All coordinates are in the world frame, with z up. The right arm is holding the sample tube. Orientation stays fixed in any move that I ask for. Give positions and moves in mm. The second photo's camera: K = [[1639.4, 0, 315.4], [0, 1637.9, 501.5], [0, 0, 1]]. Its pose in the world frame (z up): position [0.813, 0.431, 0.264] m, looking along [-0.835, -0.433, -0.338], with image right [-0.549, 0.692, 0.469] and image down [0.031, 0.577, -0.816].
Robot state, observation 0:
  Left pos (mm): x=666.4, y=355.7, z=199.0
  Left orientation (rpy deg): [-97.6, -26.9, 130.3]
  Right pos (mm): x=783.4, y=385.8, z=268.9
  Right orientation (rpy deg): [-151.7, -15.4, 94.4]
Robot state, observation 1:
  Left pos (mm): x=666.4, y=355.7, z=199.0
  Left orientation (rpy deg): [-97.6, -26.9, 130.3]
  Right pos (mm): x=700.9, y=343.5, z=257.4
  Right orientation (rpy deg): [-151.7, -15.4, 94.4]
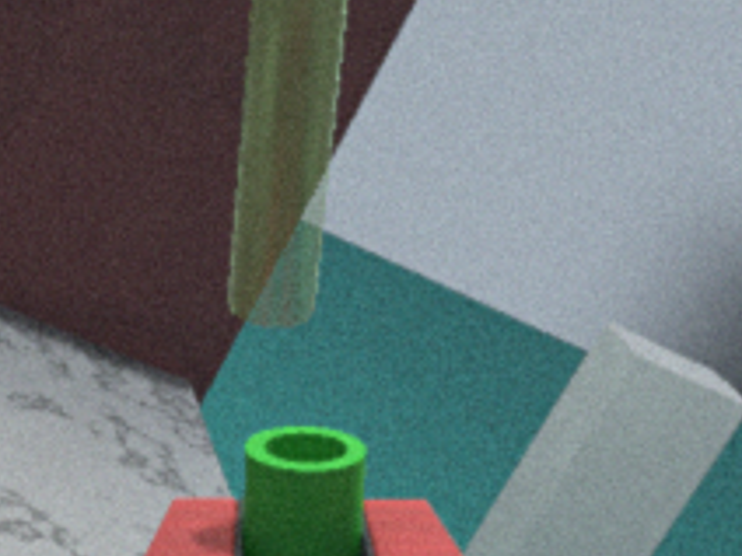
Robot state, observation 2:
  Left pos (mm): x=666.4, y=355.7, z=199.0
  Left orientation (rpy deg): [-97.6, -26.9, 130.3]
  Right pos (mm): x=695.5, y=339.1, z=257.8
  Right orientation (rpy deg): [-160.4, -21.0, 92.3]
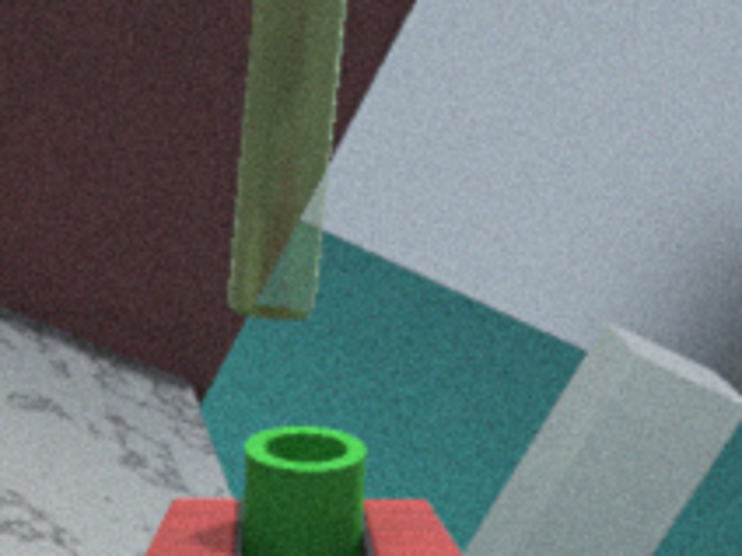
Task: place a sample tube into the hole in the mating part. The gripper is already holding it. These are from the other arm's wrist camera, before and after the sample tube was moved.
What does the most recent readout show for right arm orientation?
[-160.4, -21.0, 92.3]
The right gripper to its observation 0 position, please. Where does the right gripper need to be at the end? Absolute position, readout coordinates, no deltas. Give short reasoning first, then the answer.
Now at x=695.5, y=339.1, z=257.8
Move by x=87.9, y=46.7, z=11.1
x: 695.5 + 87.9 = 783.4
y: 339.1 + 46.7 = 385.8
z: 257.8 + 11.1 = 268.9
Final answer: x=783.4, y=385.8, z=268.9
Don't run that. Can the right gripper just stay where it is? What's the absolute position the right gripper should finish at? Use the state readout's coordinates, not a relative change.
x=695.5, y=339.1, z=257.8
